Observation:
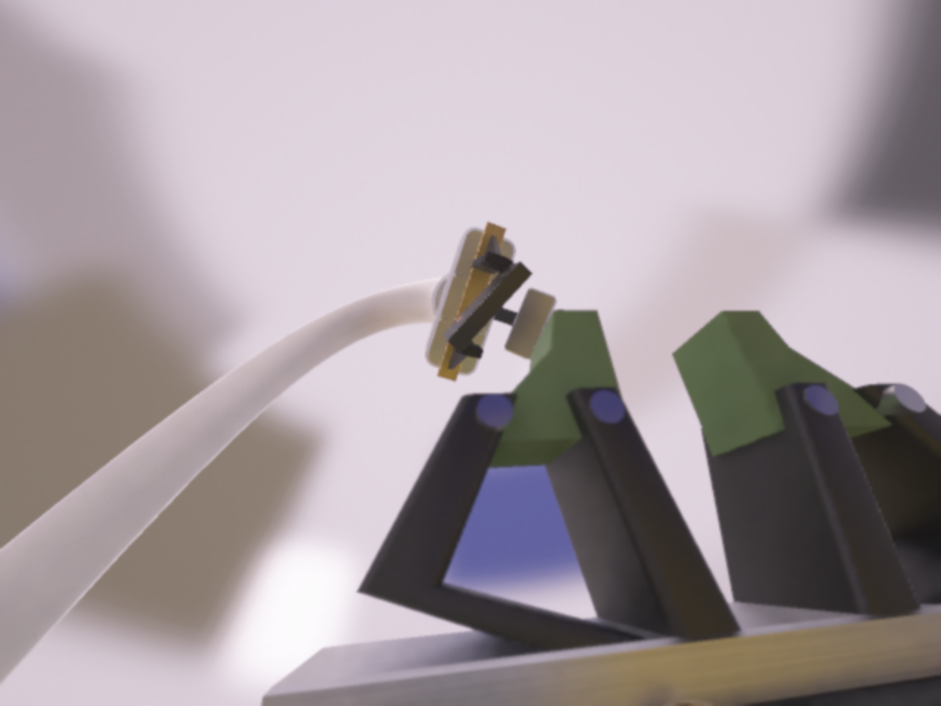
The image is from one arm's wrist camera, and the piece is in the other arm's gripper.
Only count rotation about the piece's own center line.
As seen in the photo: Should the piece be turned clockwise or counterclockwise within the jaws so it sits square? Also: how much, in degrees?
counterclockwise, 25°
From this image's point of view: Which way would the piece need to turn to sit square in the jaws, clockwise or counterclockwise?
counterclockwise
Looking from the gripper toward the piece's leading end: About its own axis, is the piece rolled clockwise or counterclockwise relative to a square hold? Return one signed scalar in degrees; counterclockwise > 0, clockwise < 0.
25
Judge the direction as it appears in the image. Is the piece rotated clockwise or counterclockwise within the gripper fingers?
clockwise
